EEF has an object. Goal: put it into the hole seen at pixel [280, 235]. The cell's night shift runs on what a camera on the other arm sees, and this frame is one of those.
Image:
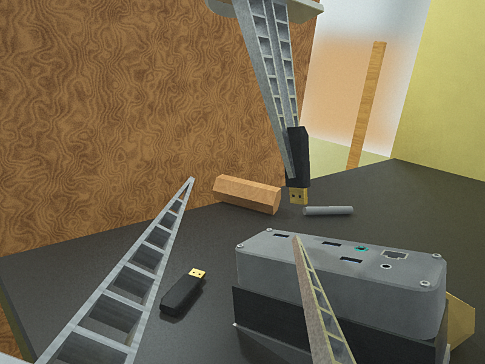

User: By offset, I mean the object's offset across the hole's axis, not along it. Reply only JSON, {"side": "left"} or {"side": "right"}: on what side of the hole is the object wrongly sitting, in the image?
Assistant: {"side": "right"}
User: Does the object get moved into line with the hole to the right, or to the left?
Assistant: left
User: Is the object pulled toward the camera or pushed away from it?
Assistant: pulled
